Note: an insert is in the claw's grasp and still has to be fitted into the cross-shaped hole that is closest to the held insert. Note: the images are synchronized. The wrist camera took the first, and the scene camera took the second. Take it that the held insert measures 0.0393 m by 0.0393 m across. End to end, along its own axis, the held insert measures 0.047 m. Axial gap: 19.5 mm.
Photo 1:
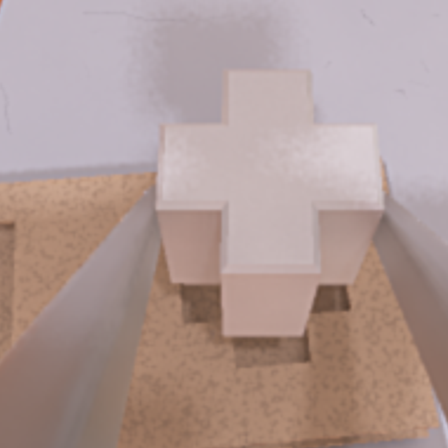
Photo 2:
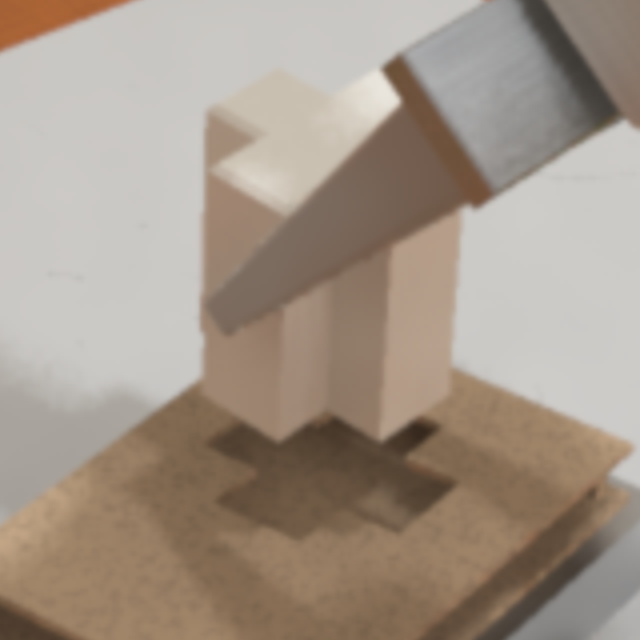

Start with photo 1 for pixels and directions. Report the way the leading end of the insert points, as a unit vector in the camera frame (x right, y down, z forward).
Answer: [0.02, 0.46, 0.89]
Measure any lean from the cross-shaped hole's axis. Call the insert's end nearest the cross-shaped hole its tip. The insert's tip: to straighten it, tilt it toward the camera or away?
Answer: Toward, by 4.2°.
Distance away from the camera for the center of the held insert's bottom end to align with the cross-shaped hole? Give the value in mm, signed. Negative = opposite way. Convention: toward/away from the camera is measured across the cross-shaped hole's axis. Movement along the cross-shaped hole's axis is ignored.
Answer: 0
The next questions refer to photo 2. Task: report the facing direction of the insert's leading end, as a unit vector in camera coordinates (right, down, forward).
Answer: [-0.03, 0.81, 0.58]
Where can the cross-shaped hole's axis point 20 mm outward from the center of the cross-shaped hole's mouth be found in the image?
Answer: [332, 363]
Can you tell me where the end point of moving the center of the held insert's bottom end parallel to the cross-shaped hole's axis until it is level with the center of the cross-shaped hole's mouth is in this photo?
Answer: [321, 466]
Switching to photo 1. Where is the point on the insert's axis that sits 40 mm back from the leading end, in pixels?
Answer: [267, 177]
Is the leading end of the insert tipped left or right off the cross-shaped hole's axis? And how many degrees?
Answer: Right, 1.4°
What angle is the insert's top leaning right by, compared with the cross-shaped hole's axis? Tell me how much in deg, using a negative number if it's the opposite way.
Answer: -1.4
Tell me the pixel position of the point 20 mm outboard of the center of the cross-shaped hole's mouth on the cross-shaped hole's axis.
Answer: [269, 249]
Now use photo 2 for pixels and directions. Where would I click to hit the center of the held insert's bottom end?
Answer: [323, 368]
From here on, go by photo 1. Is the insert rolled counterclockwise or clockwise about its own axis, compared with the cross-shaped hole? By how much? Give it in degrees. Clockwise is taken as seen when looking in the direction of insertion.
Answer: Clockwise, 5.9°
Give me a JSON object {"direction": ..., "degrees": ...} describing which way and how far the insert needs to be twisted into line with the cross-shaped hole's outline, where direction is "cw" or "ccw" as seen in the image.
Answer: {"direction": "ccw", "degrees": 5.9}
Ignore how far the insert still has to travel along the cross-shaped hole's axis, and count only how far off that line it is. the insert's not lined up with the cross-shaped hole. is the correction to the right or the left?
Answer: to the right
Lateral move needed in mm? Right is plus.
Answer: 2 mm
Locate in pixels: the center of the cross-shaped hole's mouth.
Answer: [263, 281]
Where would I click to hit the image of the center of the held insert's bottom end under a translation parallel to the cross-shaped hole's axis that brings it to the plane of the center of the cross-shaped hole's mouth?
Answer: [256, 280]
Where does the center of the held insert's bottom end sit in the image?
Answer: [261, 248]
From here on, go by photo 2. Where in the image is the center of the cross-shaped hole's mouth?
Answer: [330, 463]
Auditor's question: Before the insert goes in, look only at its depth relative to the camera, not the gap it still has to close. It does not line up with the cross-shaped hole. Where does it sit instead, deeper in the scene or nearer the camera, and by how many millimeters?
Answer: Nearer the camera, 1 mm
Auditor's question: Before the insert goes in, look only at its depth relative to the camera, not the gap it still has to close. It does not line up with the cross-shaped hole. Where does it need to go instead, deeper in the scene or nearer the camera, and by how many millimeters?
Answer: Deeper in the scene, 1 mm
